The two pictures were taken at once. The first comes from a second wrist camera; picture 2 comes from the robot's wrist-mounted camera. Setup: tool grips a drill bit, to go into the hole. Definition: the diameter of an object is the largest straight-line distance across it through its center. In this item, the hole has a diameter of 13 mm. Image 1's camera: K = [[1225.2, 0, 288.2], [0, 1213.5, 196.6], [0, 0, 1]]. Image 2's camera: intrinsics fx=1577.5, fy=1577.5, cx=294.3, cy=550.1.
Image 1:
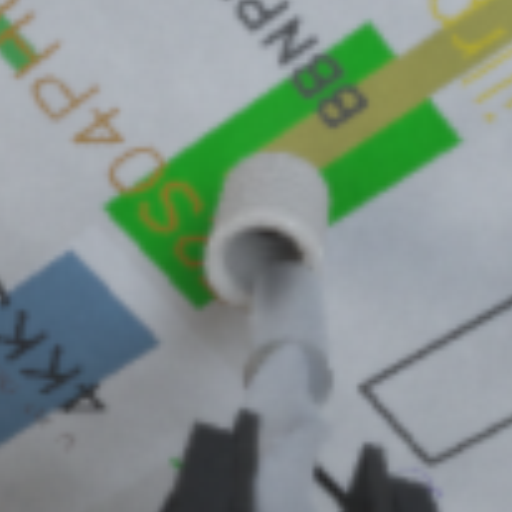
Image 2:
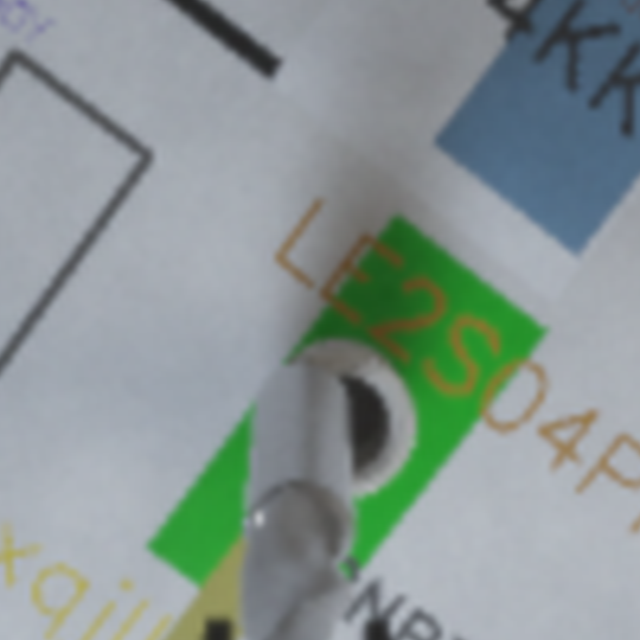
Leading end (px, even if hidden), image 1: x=288, y=294
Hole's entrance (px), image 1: x=263, y=267
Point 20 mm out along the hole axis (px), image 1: x=251, y=336
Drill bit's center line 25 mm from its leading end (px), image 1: x=288, y=347
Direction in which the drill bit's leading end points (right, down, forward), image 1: [0.00, -0.22, 0.98]
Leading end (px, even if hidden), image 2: x=301, y=403
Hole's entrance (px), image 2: x=340, y=425
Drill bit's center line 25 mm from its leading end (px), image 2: x=300, y=482
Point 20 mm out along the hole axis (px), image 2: x=344, y=445
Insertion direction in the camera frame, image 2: [0.01, -0.19, 0.98]
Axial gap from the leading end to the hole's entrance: 1.4 mm
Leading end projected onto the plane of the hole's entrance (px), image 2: x=301, y=402
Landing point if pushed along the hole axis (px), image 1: x=288, y=290
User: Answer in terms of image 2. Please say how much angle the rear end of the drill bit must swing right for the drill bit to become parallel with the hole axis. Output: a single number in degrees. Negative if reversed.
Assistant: 0
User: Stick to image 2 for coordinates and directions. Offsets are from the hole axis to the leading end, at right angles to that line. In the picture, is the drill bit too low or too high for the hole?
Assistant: It's too high in the picture.
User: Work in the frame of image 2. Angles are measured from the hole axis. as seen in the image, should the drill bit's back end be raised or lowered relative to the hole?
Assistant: it should be raised.
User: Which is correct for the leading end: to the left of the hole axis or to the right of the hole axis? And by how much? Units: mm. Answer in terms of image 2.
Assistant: 5.0 mm left
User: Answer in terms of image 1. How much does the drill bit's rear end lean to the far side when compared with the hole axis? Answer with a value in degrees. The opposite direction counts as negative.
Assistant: -15
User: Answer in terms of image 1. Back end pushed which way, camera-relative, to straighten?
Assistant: Away from the camera.
